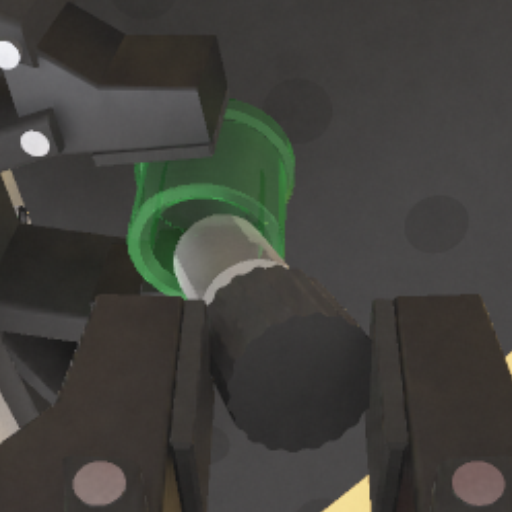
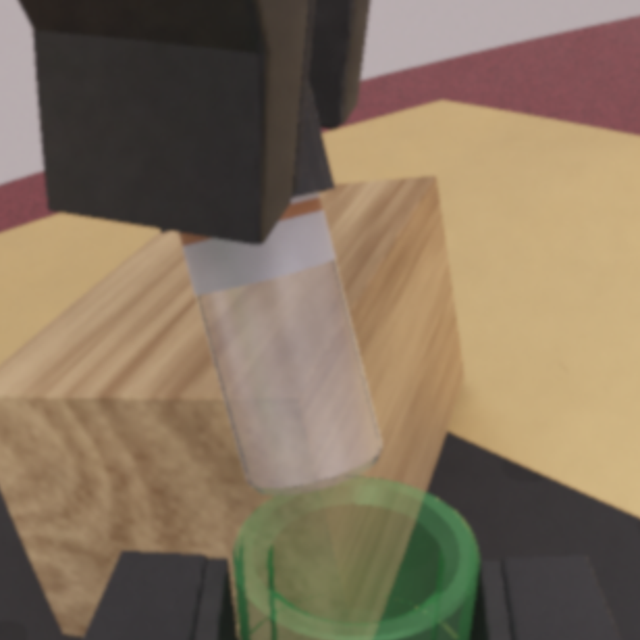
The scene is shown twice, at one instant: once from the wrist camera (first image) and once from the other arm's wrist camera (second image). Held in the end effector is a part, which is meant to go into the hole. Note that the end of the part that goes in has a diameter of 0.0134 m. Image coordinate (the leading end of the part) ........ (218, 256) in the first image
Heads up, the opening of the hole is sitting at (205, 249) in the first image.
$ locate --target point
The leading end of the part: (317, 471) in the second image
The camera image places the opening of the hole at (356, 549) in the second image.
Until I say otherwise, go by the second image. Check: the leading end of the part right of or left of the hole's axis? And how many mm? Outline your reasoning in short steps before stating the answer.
Tip at (317, 471), hole at (356, 549)
Gap along the axis ≈ 6.9 mm
Pushed straight in, it lands at (317, 526)
Its miss has a component of 39.1 px left
Scale that way ≈ 10.14 px/mm
Offset = 39.1 / 10.14 = 3.9 mm
Answer: 3.9 mm left
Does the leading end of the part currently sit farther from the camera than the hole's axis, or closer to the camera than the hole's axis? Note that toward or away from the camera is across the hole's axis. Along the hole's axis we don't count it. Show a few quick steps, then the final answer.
The second image: tip at (317, 471), hole at (356, 549)
The first image: tip at (218, 256), hole at (205, 249)
Let g be the gap along the axis, d the offset away from the second image's camera, and s the offset to the right in the second image
s ≈ -3.9 mm
In the second image it looks 7.3 mm out along the axis: 0.74 g + 0.67 d + 0.02 s = 7.3
In the first image it looks 2.0 mm across the axis (right is positive): 0.95 d + 0.32 s = 2.0
Solving: g = 6.9 mm, d = 3.4 mm
Answer: Farther
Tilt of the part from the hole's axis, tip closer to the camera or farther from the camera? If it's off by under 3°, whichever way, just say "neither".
Closer
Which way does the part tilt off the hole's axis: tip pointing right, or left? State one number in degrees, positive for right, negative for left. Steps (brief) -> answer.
Tip at (317, 471)
20 mm back along its center line: (263, 268)
If it were straight, that would be at (316, 283)
The difference has a component of 57.8 px left
At about 11.22 px/mm, that's 57.8 / 11.22 = 5.2 mm
Its tail end leans asin(5.2 / 20) = 15° that way, so its tip points right
Answer: 15
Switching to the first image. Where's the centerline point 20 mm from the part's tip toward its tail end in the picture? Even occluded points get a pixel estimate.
(255, 312)
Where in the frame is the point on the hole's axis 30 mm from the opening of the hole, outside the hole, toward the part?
(188, 398)
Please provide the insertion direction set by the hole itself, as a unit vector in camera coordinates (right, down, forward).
[0.00, -0.45, 0.89]
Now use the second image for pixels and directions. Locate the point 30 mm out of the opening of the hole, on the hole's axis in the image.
(363, 267)
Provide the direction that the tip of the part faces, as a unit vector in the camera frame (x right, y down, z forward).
[0.24, 0.97, 0.10]
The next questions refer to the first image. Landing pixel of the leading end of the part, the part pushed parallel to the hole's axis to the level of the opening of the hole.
(221, 226)
